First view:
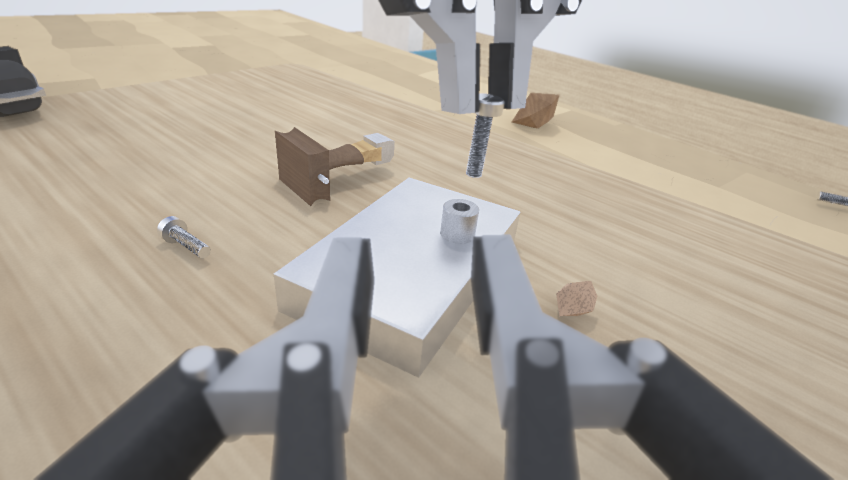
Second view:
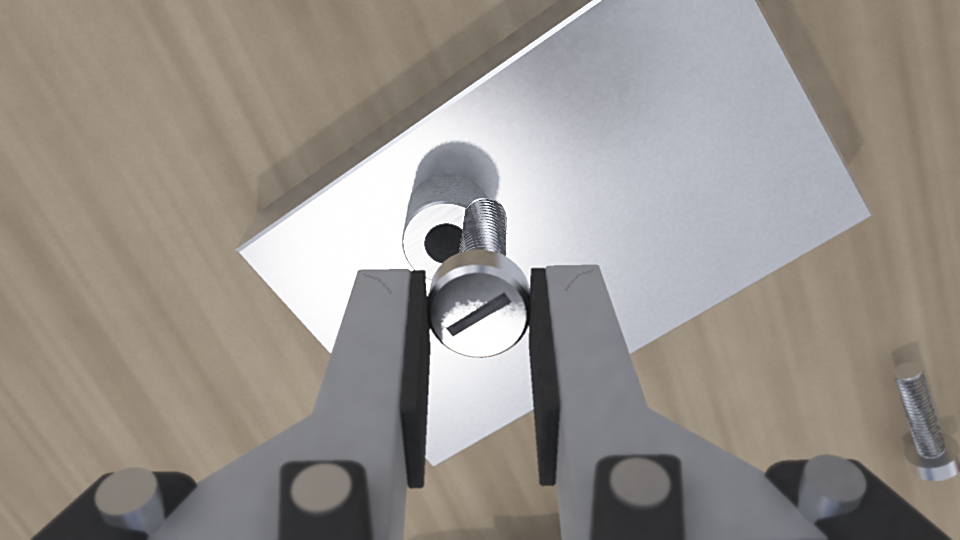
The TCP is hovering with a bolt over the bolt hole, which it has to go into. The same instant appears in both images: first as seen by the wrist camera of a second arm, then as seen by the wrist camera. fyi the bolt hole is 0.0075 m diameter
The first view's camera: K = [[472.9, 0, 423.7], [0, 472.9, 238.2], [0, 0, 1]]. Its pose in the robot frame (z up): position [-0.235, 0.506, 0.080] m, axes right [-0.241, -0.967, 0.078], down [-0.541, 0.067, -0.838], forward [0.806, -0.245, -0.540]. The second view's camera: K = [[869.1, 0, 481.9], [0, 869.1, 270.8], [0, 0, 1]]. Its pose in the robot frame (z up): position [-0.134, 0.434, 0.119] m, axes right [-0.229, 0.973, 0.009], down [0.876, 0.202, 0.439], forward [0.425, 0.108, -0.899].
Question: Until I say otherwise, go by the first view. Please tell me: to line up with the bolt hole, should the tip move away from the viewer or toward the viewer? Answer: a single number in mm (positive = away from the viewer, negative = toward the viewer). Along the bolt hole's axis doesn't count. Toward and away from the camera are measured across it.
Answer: +15
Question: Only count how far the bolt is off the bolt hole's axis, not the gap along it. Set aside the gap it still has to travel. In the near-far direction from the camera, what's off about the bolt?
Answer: It's too near the camera.
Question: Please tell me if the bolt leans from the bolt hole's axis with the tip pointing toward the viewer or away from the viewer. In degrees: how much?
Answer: toward, 1°
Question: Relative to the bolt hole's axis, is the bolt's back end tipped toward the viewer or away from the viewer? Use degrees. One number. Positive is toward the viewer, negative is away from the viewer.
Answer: -1
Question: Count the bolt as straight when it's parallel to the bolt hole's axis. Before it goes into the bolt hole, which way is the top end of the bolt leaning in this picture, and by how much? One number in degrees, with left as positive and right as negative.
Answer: -2°
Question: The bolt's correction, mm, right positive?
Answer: -3 mm
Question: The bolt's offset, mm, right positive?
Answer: 3 mm
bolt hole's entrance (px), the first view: (461, 206)
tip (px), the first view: (473, 174)
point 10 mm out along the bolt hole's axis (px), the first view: (464, 185)
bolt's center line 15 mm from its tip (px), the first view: (481, 135)
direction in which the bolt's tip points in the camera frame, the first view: [-0.12, 0.84, 0.52]
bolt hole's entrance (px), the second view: (446, 243)
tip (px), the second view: (485, 216)
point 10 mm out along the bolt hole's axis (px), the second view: (444, 270)
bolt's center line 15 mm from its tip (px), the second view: (481, 264)
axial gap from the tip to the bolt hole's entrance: 22 mm
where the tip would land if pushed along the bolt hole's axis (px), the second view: (483, 164)
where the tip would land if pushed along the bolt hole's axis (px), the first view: (466, 225)
